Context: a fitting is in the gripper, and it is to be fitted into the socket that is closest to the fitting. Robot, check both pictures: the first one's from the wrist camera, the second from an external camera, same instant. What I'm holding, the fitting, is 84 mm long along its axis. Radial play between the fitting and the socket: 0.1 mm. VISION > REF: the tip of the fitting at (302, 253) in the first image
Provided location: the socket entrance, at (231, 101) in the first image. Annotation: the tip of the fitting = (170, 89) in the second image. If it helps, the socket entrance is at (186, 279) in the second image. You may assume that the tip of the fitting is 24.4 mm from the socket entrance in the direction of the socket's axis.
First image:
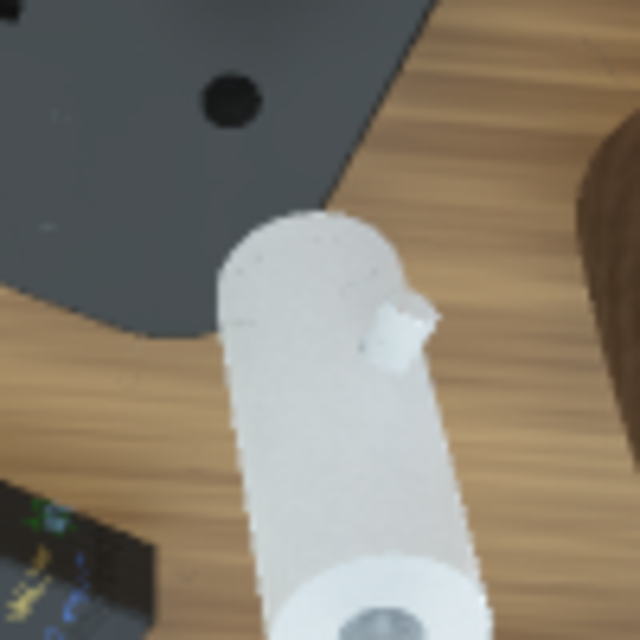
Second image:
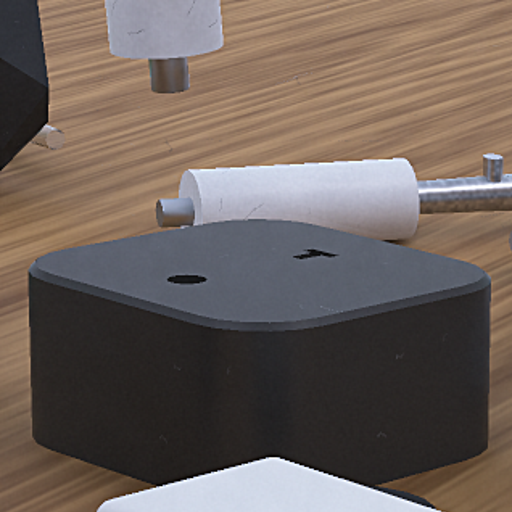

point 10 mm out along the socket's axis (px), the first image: (235, 161)
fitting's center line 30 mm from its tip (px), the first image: (355, 516)
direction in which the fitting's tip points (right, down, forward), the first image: [-0.10, -0.67, 0.74]
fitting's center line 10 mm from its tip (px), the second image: (163, 6)
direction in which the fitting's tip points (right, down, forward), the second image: [0.03, 0.95, 0.32]
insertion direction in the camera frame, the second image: [-0.04, 0.96, 0.28]
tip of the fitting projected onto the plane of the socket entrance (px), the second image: (173, 287)
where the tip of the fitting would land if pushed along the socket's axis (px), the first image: (285, 98)
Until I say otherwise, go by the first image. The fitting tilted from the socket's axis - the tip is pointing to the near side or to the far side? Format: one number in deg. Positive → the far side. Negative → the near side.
-3
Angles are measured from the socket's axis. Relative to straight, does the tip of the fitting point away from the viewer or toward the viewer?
toward
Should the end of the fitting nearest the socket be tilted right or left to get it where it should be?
right
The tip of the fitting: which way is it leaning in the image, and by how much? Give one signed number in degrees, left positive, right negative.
3°
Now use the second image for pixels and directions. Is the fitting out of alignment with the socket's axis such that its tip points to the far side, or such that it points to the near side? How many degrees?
far side, 2 deg
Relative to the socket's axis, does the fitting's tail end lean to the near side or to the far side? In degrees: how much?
near side, 2 deg
